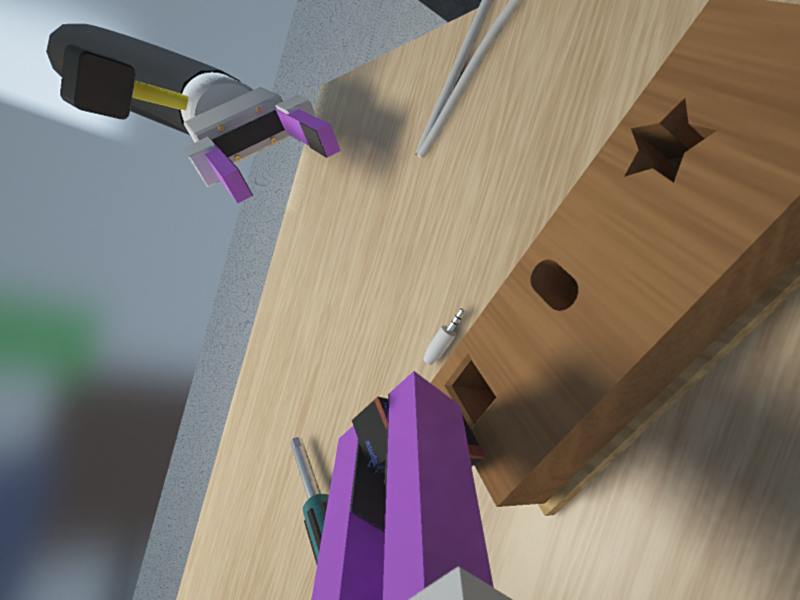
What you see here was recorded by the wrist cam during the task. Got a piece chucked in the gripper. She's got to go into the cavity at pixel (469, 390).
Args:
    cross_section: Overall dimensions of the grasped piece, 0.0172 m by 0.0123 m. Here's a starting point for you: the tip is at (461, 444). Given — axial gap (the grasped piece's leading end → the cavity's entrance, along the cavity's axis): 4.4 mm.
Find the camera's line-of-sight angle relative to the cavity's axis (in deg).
45.5
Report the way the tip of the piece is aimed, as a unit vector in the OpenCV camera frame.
[0.64, 0.30, 0.71]
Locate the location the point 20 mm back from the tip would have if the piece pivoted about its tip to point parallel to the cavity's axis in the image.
(418, 442)
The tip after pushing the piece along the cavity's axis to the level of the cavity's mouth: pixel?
(470, 444)
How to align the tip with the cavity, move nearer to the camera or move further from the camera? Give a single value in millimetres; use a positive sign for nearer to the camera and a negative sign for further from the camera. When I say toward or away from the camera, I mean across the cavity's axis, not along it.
-1.7
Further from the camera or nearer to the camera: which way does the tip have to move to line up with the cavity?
further
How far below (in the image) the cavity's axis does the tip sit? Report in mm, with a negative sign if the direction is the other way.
19.4
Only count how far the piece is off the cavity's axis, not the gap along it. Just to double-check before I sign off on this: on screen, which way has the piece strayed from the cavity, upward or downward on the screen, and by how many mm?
Downward, 19.4 mm
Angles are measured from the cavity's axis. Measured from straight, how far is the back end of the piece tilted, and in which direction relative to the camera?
13.2°, toward the camera
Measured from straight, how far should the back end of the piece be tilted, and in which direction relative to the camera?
13.2°, away from the camera
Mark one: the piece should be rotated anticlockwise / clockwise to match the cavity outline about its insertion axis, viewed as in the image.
anticlockwise
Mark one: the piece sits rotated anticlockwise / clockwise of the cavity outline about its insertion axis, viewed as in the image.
clockwise
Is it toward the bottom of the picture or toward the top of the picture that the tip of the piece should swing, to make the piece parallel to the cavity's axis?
up
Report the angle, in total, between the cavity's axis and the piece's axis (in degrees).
13.7
